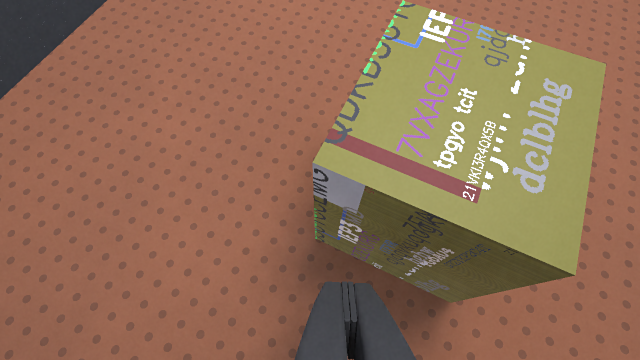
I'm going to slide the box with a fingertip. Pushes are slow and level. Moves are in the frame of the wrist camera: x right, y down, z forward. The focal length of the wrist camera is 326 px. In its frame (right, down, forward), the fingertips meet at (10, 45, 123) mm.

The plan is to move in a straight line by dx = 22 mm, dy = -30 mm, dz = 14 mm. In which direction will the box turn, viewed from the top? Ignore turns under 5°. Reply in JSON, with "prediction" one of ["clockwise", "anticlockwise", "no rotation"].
{"prediction": "no rotation"}
